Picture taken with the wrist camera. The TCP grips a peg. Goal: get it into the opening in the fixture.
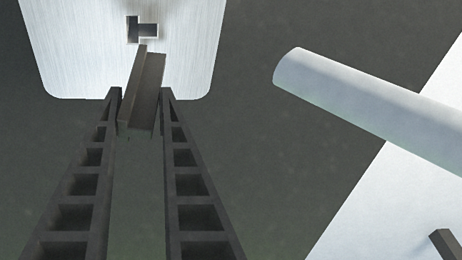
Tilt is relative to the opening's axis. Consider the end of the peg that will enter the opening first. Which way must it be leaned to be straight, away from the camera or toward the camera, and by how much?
Away from the camera, 1.7°
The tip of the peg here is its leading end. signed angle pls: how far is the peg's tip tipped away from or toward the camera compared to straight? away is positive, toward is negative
-1.7°
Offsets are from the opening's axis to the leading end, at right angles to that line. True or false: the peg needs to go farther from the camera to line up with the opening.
False
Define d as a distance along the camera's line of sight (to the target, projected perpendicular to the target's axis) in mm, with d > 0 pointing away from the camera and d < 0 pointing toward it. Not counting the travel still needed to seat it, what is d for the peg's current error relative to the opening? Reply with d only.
9.2
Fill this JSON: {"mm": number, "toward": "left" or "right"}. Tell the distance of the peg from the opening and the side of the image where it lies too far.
{"mm": 5.7, "toward": "right"}
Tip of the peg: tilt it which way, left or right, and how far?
8.4° to the left
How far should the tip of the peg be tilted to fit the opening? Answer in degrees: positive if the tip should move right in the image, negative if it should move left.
-8.4°
